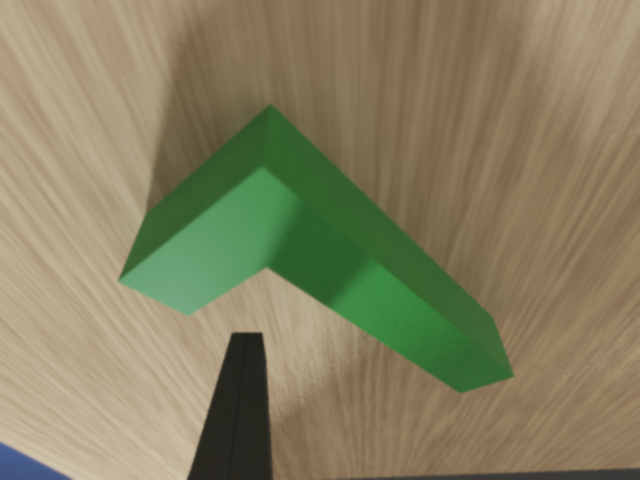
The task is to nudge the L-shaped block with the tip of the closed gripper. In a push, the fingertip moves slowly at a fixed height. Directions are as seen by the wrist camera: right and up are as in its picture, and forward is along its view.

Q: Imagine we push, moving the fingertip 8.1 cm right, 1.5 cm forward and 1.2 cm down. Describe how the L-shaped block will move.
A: It slides, and turns counterclockwise by about 15° (seen from above).
